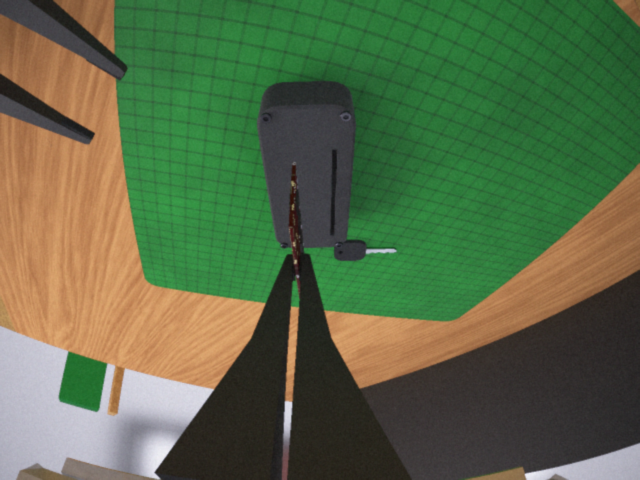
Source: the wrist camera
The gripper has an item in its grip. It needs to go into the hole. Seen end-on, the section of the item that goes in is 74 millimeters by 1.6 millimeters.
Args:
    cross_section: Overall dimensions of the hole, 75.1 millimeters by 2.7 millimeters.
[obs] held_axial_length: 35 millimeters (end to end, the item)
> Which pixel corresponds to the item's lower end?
(299, 216)
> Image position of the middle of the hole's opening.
(333, 198)
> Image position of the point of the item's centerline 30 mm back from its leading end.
(297, 267)
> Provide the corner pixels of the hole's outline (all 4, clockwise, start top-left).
(332, 150), (337, 150), (334, 235), (330, 235)
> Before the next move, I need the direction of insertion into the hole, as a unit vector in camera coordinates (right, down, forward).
[-0.01, -0.81, 0.59]
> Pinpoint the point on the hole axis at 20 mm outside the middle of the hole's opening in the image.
(334, 224)
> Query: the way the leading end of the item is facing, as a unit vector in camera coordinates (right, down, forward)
[-0.01, -0.81, 0.59]
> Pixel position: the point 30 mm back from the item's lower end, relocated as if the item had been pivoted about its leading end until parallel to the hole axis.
(297, 267)
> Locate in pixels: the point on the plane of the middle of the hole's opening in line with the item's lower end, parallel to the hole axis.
(300, 176)
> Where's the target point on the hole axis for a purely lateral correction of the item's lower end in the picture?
(335, 237)
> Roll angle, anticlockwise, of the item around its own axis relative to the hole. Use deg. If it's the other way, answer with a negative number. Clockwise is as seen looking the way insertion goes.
1
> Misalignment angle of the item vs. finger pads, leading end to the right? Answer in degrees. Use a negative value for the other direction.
0
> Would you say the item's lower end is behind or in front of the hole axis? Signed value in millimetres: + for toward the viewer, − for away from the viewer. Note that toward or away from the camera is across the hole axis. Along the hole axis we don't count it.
18
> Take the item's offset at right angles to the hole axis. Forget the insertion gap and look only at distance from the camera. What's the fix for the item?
Move it away from the camera.
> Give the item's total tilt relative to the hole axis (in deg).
0 deg
